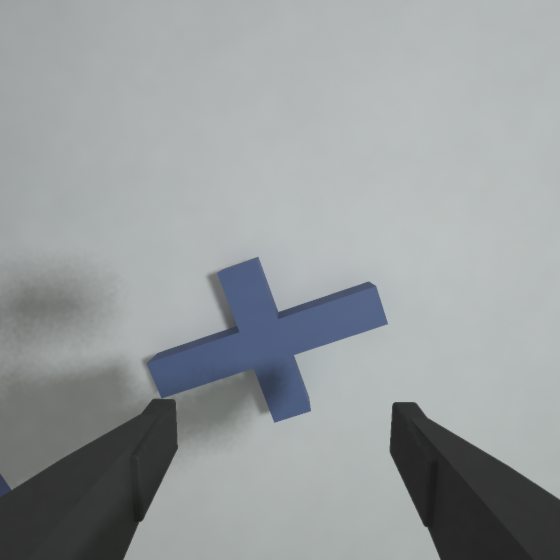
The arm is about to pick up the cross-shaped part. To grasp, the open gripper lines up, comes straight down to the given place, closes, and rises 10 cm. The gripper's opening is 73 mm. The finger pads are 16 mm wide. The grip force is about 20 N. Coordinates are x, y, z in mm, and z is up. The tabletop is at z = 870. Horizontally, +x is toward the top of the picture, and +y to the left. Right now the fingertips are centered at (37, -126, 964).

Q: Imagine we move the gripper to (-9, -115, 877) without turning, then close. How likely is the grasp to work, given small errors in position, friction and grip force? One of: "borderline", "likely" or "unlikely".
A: likely

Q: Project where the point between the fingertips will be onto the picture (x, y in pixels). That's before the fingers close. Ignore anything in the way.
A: (265, 410)

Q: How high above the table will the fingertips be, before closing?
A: 7 mm

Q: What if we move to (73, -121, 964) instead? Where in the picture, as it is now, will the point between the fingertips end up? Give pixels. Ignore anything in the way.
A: (268, 325)

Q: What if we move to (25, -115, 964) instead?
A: (252, 459)
